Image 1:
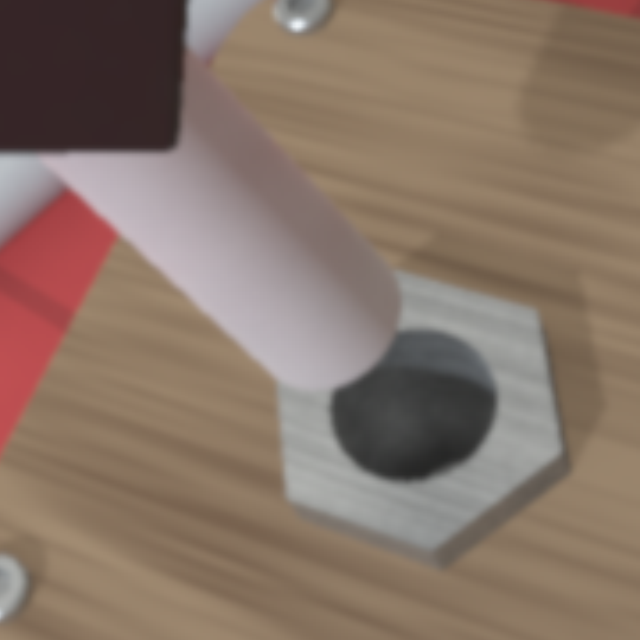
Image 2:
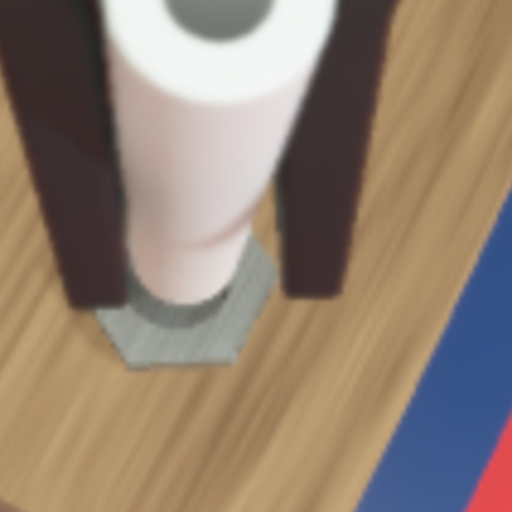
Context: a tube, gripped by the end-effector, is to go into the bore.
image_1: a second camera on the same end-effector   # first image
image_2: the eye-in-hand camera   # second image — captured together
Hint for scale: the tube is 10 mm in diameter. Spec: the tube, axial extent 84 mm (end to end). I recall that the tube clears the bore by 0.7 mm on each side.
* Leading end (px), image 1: (326,314)
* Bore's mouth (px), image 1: (412,403)
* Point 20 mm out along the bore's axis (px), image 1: (333,249)
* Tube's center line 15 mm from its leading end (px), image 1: (216,204)
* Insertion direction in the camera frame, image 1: [0.38, 0.62, 0.69]
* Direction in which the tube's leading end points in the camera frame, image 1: [0.53, 0.54, 0.66]
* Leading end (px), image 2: (184,251)
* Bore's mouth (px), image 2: (176,275)
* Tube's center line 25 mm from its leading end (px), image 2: (190,208)
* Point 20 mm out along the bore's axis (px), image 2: (169,213)
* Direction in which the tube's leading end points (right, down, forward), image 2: [-0.02, 0.20, 0.98]
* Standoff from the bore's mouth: 14.7 mm
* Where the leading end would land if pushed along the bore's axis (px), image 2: (188,294)
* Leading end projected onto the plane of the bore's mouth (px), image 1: (385,423)

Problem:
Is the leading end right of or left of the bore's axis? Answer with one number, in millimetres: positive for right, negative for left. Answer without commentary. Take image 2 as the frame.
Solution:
+1.0

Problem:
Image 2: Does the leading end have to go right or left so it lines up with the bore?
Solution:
Left

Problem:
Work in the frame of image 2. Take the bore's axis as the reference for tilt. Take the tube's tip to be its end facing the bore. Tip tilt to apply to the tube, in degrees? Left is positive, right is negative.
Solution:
-2°

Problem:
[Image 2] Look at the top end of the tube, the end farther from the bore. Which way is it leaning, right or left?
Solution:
Right

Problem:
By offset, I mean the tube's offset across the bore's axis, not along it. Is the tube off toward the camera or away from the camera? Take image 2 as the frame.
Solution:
toward the camera

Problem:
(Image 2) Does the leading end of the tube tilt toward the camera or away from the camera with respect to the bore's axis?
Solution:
Away

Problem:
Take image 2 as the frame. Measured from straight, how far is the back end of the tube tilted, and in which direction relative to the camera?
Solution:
10°, toward the camera
